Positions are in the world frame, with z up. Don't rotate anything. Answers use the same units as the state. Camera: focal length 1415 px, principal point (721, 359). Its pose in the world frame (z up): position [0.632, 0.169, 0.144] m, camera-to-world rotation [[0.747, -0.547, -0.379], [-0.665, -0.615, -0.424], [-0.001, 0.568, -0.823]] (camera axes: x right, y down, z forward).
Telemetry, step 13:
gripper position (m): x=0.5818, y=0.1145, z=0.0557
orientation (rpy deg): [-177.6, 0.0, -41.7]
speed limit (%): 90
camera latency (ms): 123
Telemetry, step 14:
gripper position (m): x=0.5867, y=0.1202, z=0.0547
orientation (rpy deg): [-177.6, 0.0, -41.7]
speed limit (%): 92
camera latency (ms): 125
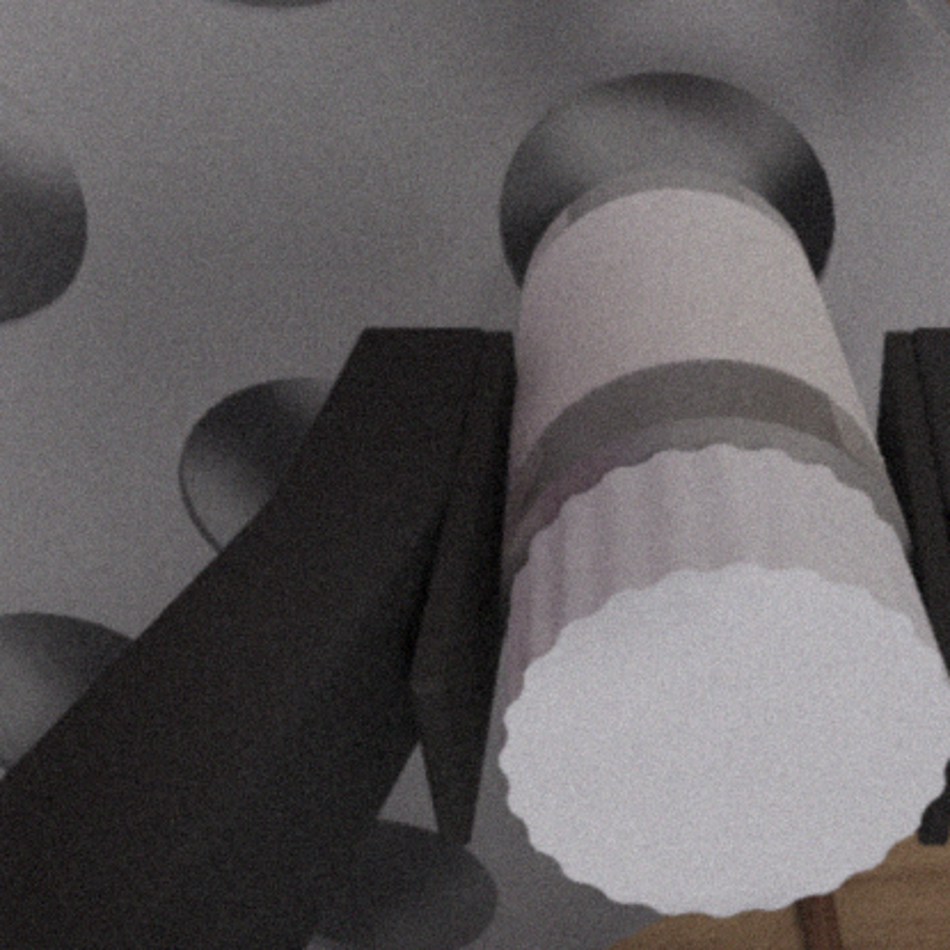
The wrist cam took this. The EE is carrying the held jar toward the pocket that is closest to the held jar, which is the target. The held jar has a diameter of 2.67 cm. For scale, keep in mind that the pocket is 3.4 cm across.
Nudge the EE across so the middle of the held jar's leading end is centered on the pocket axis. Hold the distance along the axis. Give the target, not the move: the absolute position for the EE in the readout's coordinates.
x=0.5861, y=0.1202, z=0.0547

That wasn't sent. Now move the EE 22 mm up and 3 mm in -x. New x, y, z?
x=0.5837, y=0.1202, z=0.0767
